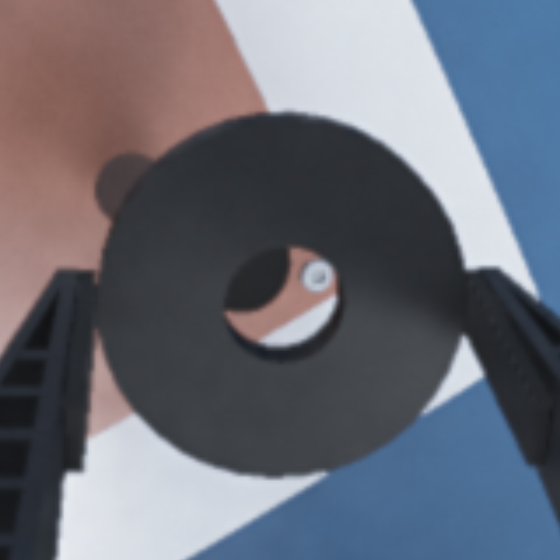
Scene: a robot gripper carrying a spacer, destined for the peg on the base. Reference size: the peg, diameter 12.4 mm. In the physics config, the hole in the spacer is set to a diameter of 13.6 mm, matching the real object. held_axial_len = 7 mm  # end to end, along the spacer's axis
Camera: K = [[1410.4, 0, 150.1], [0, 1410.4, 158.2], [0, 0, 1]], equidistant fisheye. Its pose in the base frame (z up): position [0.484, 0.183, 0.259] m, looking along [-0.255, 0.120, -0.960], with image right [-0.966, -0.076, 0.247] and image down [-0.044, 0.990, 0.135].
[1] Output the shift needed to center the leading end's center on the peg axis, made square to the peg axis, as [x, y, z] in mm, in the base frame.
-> [0.0, -0.2, 0.0]

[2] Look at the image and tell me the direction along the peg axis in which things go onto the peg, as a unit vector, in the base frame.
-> [0.00, 0.00, -1.00]

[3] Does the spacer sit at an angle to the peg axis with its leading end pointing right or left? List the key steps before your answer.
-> Leading end at (279, 289)
10 mm back along its center line: (287, 314)
If it were straight, that would be at (309, 309)
The difference has a component of 21.1 px left
At about 8.56 px/mm, that's 21.1 / 8.56 = 2.5 mm
Its back end leans asin(2.5 / 10) = 14° that way, so its leading end points right
Answer: right

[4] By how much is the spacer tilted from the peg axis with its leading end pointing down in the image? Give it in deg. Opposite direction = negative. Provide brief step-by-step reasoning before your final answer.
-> Leading end at (279, 289)
10 mm back along its center line: (287, 314)
If it were straight, that would be at (309, 309)
The difference has a component of 3.8 px down in the image
At about 8.81 px/mm, that's 3.8 / 8.81 = 0.4 mm
Its back end leans asin(0.4 / 10) = 2° that way, so its leading end points up in the image
Answer: -2

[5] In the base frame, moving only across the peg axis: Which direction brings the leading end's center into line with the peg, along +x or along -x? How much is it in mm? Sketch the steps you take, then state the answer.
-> Move right ≈ 0.0 mm, along [-1.00, -0.08, 0.00]
Move down in the image ≈ -0.2 mm, along [-0.08, 1.00, 0.00]
x: 0.0 × -1.0 + -0.2 × -0.08 = 0.0 mm
Answer: 0.0 mm
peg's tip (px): (244, 265)
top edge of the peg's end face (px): (245, 217)
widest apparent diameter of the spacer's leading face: 360 px
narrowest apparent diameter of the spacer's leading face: 343 px
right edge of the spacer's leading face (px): (455, 289)
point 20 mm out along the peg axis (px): (300, 302)
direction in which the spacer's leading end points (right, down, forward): [0.00, -0.18, 0.98]
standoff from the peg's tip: 12.8 mm
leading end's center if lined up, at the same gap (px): (278, 288)
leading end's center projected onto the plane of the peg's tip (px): (245, 267)
